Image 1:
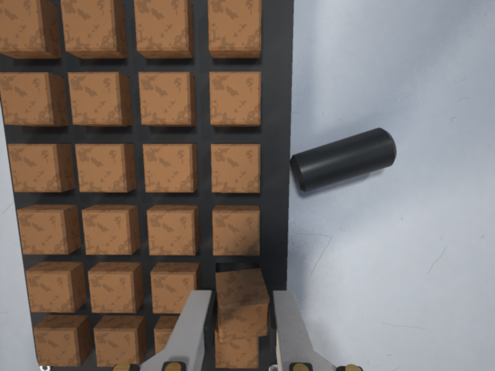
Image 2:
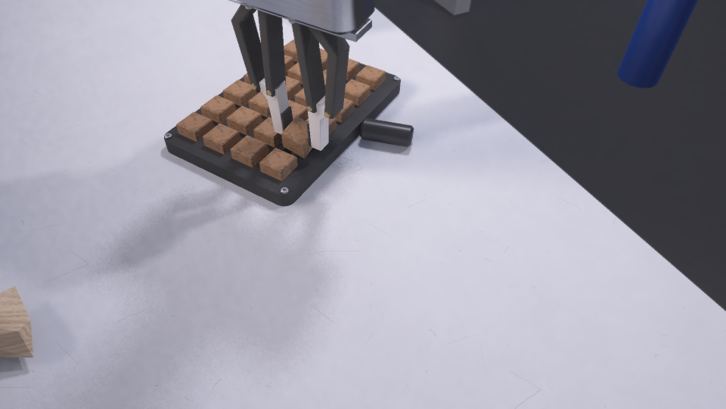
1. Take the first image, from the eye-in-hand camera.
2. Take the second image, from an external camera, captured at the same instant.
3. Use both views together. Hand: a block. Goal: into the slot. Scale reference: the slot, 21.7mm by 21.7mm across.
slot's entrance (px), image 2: (300, 148)
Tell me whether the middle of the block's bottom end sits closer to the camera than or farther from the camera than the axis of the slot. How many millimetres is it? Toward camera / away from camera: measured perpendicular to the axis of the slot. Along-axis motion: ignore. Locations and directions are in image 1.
0.8 mm closer
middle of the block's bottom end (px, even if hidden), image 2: (300, 144)
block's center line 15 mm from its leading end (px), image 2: (300, 134)
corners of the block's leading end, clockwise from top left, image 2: (297, 130), (316, 141), (304, 157), (284, 146)
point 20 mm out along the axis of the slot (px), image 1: (235, 307)
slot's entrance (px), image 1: (237, 283)
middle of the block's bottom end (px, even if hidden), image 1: (237, 286)
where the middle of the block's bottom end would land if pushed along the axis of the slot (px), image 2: (301, 147)
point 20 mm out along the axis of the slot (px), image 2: (299, 129)
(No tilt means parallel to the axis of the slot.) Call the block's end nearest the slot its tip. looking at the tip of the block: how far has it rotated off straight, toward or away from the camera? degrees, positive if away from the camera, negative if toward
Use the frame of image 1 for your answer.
-14°
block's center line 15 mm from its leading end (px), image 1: (242, 311)
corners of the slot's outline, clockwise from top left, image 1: (215, 262), (259, 262), (259, 303), (216, 302)
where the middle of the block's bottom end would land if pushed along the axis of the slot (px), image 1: (238, 281)
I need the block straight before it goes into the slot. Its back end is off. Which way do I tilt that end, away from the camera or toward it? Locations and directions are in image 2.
Away from the camera.
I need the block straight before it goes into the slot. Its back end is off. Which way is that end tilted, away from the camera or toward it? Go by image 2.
Toward the camera.
